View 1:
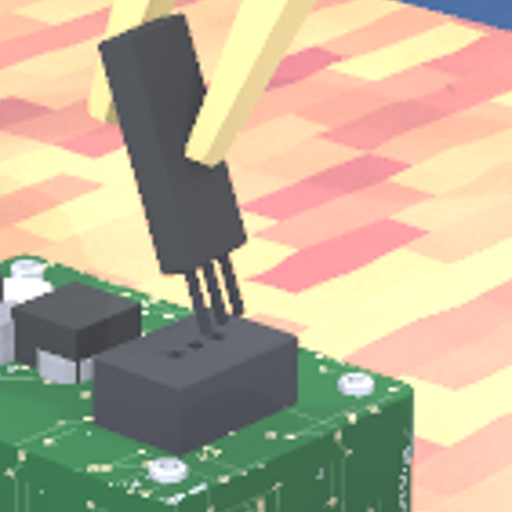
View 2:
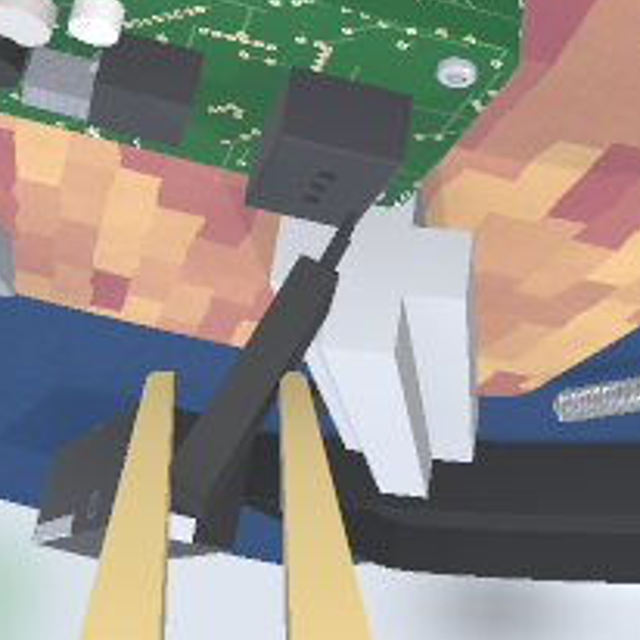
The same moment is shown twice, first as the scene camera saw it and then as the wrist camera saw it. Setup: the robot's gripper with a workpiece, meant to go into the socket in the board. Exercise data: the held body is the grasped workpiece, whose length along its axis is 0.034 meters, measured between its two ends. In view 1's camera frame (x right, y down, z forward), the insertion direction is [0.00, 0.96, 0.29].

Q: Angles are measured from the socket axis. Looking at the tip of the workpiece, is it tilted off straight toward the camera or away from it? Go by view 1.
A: Toward

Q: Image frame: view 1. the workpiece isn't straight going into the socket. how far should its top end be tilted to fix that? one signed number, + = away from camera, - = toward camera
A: -12°

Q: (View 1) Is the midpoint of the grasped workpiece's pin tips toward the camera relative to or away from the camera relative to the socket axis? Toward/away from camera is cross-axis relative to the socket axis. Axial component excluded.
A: toward

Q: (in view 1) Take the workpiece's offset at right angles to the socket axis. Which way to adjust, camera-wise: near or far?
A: Far.

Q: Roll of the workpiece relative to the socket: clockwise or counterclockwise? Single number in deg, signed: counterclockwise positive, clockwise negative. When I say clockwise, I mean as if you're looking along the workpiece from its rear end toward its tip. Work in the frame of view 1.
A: 10

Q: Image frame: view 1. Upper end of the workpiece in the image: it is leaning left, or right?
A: left

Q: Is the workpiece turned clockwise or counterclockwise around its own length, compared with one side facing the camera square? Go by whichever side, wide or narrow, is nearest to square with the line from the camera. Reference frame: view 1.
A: clockwise
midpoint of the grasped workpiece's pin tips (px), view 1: (223, 323)
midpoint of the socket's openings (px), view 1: (196, 344)
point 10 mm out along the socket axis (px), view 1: (196, 260)
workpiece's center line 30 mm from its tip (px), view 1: (151, 64)
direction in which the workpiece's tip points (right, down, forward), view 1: [0.27, 0.96, 0.06]
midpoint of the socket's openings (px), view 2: (318, 188)
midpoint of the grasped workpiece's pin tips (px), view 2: (349, 227)
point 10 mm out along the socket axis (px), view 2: (303, 274)
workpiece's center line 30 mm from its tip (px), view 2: (205, 464)
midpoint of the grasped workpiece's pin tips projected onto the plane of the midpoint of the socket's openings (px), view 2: (354, 196)
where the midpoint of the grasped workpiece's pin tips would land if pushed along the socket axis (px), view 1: (223, 354)

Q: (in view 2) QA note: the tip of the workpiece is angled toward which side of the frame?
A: Right

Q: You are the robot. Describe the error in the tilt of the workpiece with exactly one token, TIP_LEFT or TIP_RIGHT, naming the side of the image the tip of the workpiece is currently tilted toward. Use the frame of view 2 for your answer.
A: TIP_RIGHT

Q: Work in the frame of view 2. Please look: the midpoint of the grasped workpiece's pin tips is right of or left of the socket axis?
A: right

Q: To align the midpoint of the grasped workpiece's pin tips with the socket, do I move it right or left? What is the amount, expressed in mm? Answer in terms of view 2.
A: left, 4 mm
